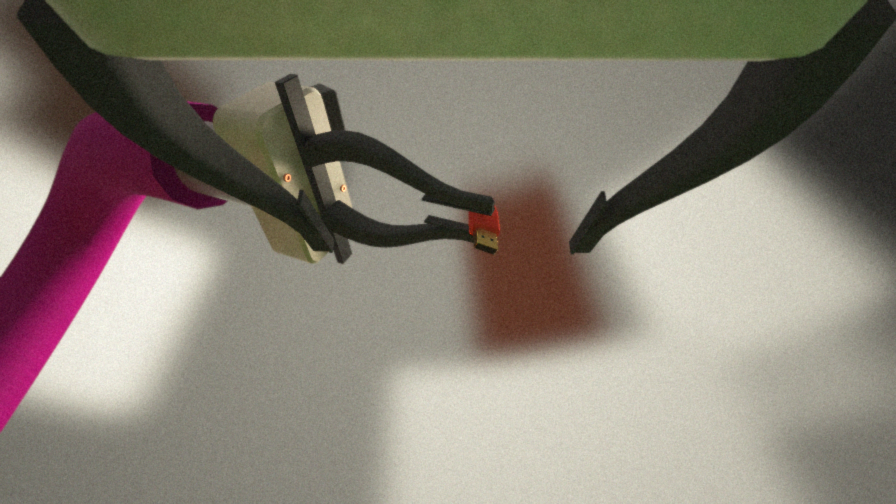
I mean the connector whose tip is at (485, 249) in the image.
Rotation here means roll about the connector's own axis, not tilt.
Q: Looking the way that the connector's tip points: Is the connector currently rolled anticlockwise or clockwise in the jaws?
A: anticlockwise
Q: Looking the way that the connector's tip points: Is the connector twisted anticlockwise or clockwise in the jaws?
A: anticlockwise
